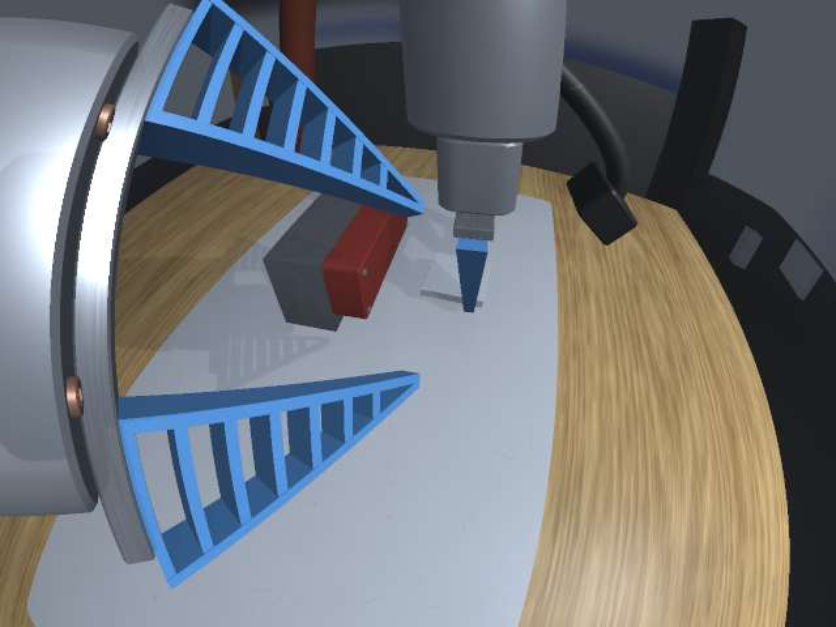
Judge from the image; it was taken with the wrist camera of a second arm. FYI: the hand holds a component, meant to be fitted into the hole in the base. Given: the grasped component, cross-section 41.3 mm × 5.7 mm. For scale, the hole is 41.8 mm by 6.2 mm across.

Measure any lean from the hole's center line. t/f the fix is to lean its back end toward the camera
false
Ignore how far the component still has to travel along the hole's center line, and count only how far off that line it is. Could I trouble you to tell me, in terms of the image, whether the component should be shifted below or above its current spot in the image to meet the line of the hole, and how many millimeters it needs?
Above, 3.9 mm
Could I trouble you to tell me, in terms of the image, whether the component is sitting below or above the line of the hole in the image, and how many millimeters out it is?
Below, 3.9 mm
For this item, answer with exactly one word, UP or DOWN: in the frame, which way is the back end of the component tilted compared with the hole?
DOWN
